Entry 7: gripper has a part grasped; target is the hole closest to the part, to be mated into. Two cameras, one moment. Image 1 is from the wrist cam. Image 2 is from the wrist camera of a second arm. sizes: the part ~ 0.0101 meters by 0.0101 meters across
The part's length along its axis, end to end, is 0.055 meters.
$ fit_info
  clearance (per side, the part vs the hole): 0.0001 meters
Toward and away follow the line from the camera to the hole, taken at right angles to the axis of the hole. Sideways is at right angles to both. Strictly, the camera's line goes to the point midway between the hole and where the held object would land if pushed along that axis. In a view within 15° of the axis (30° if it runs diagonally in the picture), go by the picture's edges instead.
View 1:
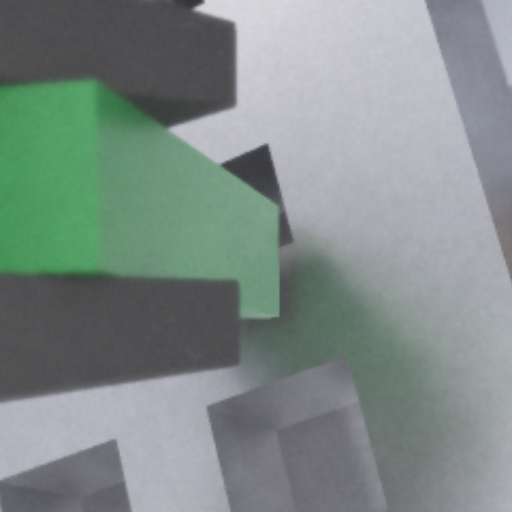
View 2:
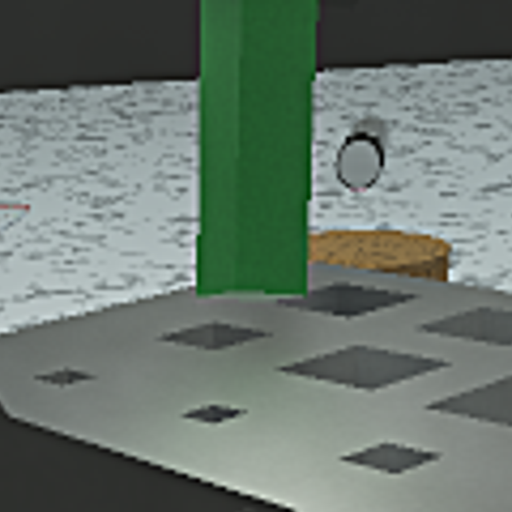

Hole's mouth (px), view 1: (232, 212)
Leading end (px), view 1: (224, 263)
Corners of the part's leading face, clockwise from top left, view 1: (170, 211), (278, 205), (279, 317), (172, 320)
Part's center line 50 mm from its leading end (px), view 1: (39, 192)
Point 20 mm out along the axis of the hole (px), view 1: (130, 147)
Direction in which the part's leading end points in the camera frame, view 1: [0.28, -0.01, 0.96]
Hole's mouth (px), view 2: (213, 335)
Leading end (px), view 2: (251, 296)
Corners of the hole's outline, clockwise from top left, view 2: (155, 338), (213, 322), (272, 333), (213, 350)
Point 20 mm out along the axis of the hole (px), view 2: (209, 153)
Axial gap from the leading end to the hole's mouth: 4 mm
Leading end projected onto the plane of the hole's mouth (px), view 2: (251, 327)
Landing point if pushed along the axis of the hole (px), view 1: (240, 272)
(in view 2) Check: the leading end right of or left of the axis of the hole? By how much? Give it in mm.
Right, 5 mm
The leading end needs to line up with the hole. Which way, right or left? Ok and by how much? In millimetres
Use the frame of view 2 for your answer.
Left, 5 mm
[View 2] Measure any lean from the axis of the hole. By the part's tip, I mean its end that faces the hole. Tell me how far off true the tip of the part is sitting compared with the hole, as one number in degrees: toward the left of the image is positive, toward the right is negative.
2°
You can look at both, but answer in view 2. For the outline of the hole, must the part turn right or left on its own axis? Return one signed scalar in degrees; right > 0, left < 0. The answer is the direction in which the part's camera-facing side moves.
17
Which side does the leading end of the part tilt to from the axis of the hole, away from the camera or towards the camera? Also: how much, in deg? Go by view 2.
Towards, 16°
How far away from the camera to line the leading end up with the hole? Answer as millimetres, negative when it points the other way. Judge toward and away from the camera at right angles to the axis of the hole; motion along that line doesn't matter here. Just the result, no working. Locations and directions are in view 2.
-4
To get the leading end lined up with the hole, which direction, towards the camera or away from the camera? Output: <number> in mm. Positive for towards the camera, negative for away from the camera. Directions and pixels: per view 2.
4
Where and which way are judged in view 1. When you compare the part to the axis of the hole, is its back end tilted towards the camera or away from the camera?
Towards
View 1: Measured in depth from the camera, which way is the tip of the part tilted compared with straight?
Away from the camera
